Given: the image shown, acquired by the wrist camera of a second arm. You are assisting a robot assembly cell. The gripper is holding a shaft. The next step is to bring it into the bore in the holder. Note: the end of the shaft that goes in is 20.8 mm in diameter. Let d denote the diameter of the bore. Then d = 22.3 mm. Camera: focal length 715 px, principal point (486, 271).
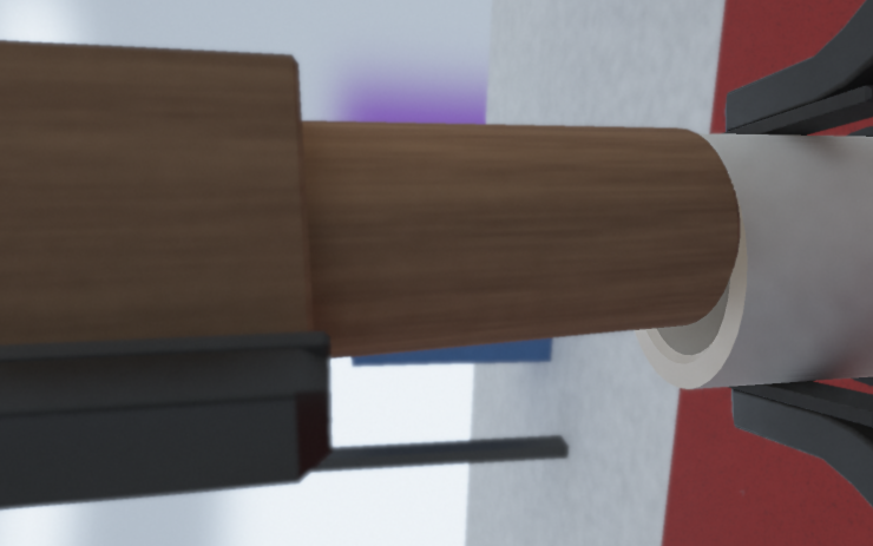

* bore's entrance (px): (674, 261)
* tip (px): (685, 227)
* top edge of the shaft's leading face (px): (682, 146)
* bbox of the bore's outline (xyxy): [635, 167, 725, 355]
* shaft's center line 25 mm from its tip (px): (462, 235)
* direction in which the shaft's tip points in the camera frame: [0.94, -0.05, 0.35]
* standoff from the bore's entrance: 3.1 mm
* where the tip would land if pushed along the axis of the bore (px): (711, 226)
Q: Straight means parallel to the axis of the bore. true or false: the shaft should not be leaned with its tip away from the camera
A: true
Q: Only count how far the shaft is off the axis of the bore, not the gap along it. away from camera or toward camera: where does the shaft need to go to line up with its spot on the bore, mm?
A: away from camera, 8.4 mm
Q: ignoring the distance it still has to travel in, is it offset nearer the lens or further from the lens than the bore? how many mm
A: nearer the lens, 8.4 mm
